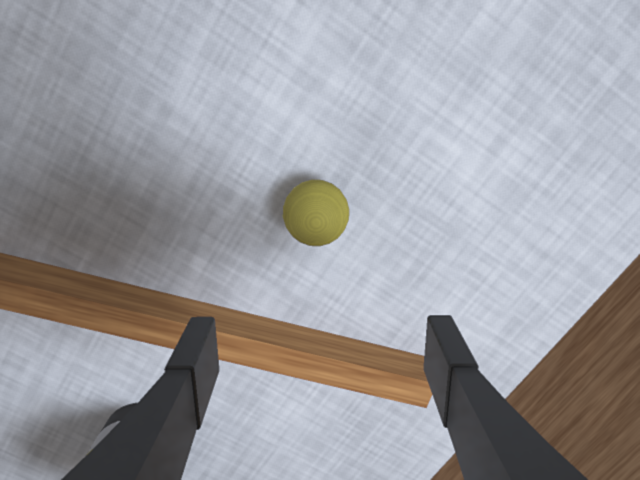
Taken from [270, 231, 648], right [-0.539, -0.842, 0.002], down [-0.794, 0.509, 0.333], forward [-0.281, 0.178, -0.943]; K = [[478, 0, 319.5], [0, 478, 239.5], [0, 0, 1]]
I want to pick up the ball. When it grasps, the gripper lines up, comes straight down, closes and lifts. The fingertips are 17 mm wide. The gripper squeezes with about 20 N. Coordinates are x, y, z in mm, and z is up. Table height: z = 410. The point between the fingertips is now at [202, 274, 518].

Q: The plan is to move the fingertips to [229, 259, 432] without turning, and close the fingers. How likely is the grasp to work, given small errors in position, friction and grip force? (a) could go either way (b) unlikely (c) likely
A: b

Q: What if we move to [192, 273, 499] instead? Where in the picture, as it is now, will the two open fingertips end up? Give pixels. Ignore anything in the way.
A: [246, 334] and [428, 333]

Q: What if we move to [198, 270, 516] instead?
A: [237, 345] and [442, 344]

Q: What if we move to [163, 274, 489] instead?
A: [292, 378] and [457, 376]

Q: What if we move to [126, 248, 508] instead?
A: [402, 448] and [578, 447]

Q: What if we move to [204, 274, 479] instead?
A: [234, 287] and [401, 286]

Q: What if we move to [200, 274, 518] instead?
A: [221, 349] and [428, 348]

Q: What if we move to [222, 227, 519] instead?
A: [306, 215] and [536, 213]
